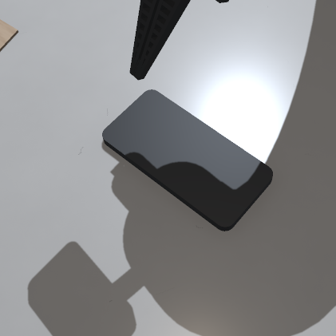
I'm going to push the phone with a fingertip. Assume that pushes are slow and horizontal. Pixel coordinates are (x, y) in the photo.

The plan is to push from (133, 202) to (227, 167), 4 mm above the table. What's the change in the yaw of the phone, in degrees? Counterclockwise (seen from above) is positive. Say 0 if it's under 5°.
35
